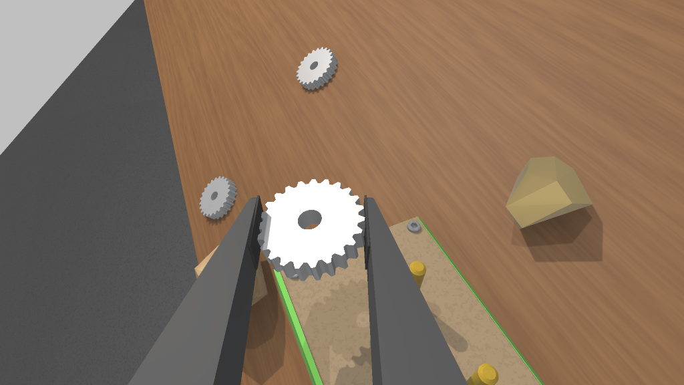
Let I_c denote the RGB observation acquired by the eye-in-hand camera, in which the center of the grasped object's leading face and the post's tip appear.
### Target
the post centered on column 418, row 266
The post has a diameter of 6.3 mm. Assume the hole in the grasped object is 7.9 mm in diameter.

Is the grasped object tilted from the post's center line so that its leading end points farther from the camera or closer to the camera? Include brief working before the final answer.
Leading end at [314, 233]
10 mm back along its center line: [308, 215]
If it were straight, that would be at [312, 214]
The difference has a component of 0.8 px closer to the camera
At about 2.55 px/mm, that's 0.8 / 2.55 = 0.3 mm
Its tail end leans asin(0.3 / 10) = 2° that way, so its leading end points farther from the camera
Answer: farther

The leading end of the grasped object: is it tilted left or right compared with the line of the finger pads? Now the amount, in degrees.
8° right

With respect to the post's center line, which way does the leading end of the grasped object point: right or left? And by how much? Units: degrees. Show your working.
Leading end at [314, 233]
10 mm back along its center line: [308, 215]
If it were straight, that would be at [312, 214]
The difference has a component of 4.5 px left
At about 3.16 px/mm, that's 4.5 / 3.16 = 1.4 mm
Its tail end leans asin(1.4 / 10) = 8° that way, so its leading end points right
Answer: 8° right
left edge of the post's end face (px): [413, 265]
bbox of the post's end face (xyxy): [413, 262, 423, 271]
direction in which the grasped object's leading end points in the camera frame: [0.15, 0.65, 0.75]
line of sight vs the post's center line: 33°
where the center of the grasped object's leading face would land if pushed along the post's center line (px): [316, 266]
